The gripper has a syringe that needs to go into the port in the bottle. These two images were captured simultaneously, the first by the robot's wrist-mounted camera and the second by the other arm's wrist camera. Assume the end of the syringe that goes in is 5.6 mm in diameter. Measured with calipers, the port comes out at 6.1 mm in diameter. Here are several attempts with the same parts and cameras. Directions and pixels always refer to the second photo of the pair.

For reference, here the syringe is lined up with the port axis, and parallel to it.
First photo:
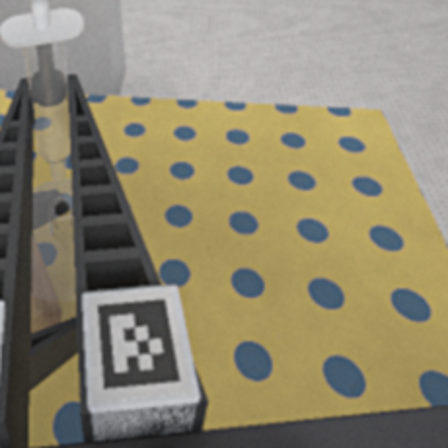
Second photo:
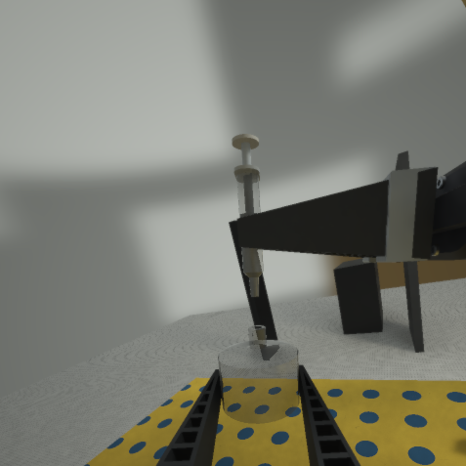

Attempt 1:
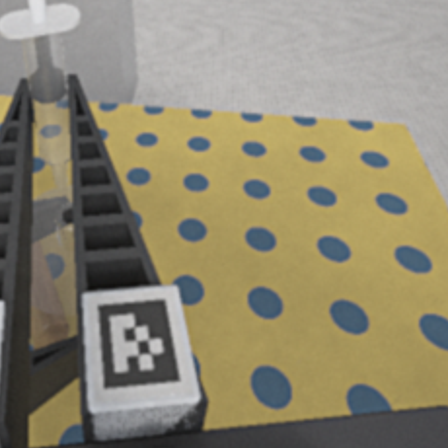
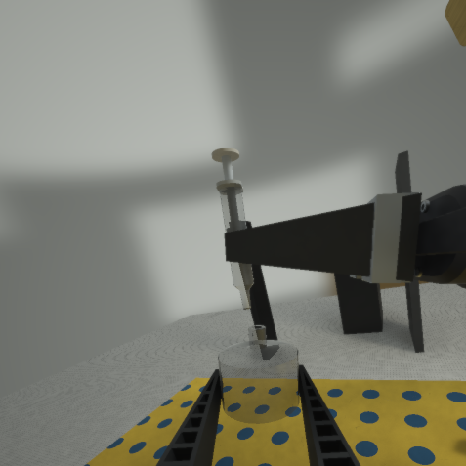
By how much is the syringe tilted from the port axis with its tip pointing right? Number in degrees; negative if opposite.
4
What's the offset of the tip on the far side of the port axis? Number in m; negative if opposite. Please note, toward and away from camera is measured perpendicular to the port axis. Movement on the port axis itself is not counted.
-0.0013
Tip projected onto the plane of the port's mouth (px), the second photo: (248, 328)
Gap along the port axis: 0.0118 m

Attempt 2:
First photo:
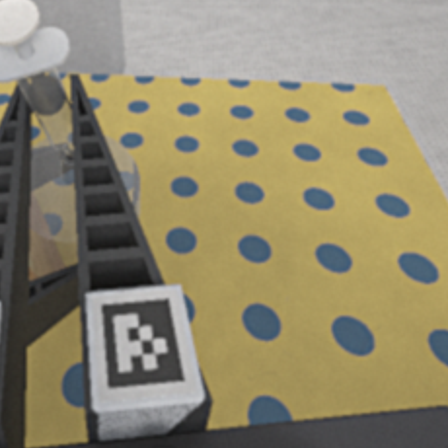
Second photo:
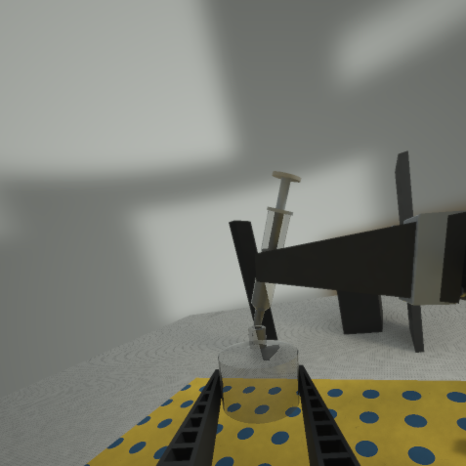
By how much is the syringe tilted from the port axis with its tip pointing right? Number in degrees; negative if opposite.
-13
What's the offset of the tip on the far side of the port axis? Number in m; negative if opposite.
-0.0002
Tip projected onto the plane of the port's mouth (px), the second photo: (256, 327)
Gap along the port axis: 0.0008 m

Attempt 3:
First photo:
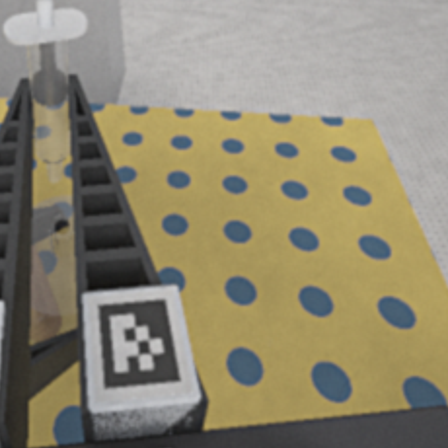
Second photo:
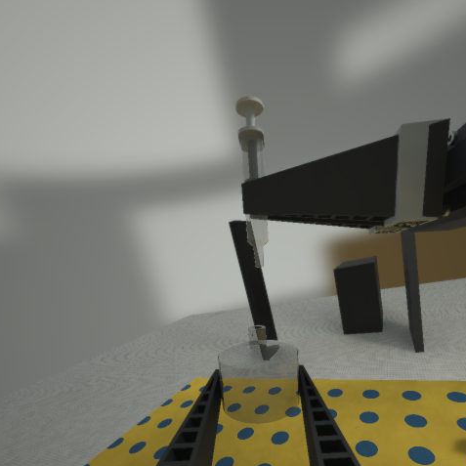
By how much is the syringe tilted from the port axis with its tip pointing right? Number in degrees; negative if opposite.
0
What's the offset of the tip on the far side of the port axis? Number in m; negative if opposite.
-0.0009
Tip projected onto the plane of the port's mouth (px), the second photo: (263, 327)
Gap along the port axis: 0.0350 m

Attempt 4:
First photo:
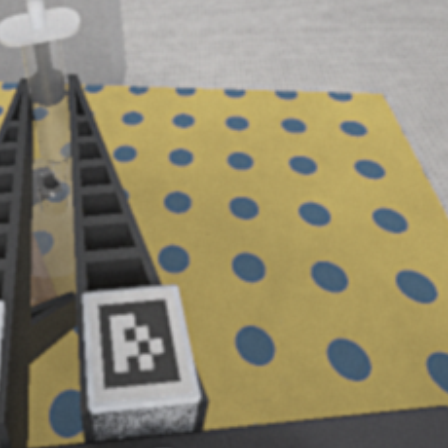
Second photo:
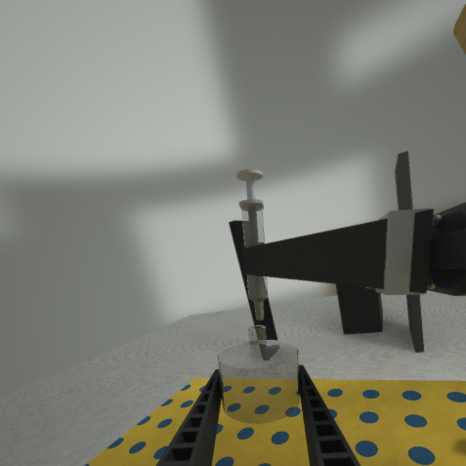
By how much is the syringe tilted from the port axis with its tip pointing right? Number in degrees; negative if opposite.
1
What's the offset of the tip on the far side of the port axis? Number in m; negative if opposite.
0.0036
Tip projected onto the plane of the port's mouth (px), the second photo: (260, 325)
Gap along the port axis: 0.0039 m

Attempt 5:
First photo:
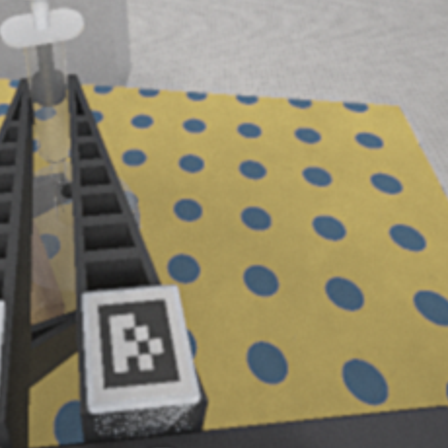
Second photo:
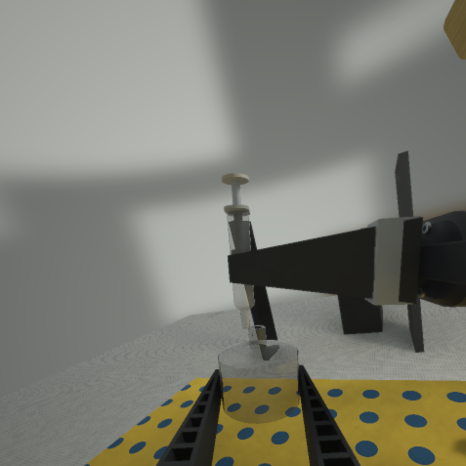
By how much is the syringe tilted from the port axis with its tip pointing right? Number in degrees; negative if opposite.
0
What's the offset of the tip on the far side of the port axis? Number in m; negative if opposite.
-0.0022
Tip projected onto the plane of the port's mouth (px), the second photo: (246, 329)
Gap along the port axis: 0.0004 m
